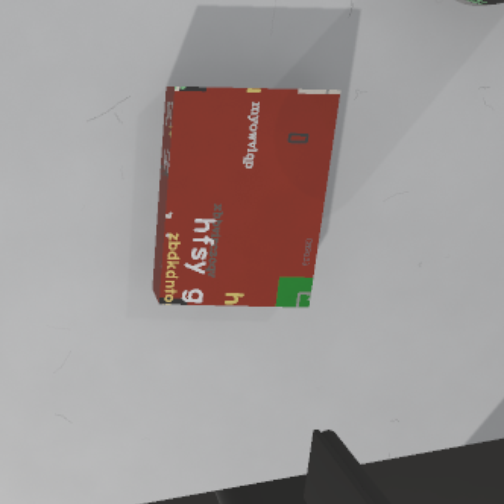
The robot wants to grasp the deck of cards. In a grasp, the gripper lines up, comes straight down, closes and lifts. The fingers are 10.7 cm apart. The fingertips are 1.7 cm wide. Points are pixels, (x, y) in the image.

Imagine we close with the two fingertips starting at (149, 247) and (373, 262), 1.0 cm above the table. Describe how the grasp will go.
It's held firmly, and lifts cleanly.
